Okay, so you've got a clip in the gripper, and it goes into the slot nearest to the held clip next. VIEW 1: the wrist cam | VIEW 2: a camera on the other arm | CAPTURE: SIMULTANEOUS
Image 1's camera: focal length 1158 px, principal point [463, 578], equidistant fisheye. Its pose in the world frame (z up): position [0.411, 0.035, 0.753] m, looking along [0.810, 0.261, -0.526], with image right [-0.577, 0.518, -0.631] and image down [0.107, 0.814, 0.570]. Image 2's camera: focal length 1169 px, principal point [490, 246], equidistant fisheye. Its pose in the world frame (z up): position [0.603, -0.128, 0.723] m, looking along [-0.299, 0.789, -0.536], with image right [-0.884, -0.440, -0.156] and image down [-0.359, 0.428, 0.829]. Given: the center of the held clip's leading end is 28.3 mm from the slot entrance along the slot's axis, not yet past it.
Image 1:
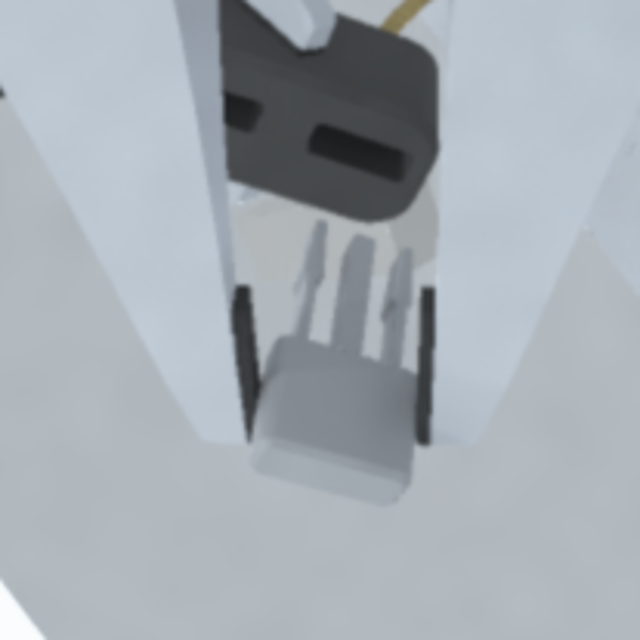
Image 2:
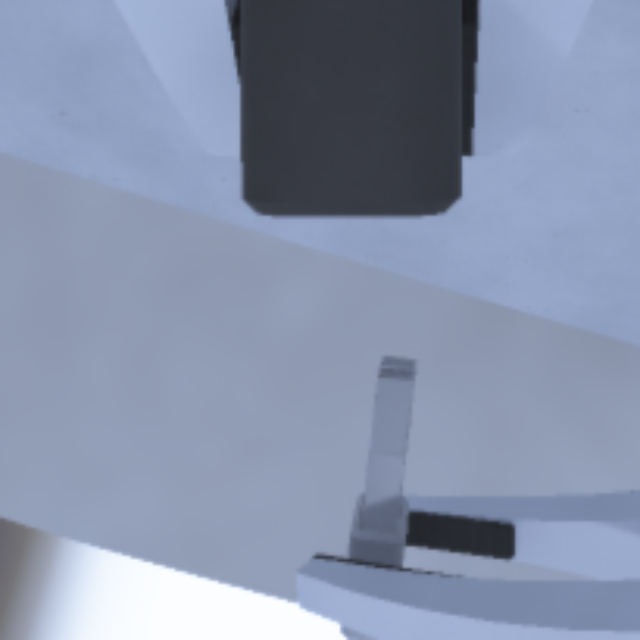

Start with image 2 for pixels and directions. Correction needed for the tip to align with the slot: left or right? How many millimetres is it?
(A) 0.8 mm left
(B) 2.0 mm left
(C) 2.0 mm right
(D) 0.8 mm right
B
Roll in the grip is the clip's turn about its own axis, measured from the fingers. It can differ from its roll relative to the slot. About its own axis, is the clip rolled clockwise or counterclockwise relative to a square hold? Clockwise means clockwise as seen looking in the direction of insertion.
clockwise
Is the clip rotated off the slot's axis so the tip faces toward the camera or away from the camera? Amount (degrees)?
0 deg
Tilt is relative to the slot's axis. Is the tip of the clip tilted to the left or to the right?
The tip is tilted to the right.
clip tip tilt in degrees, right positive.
7
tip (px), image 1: [359, 245]
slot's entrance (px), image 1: [360, 153]
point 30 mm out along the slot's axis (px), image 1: [351, 260]
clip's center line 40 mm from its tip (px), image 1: [331, 457]
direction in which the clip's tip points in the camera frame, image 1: [0.04, -0.88, 0.48]
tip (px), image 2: [398, 367]
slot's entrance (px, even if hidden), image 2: [384, 187]
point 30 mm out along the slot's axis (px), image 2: [385, 379]
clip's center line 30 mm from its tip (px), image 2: [377, 545]
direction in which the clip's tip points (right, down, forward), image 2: [0.13, -0.99, -0.11]
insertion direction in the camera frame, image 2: [0.01, -0.99, -0.13]
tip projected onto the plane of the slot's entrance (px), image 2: [397, 186]
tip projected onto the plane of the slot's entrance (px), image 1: [367, 145]
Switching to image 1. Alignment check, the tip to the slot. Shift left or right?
left
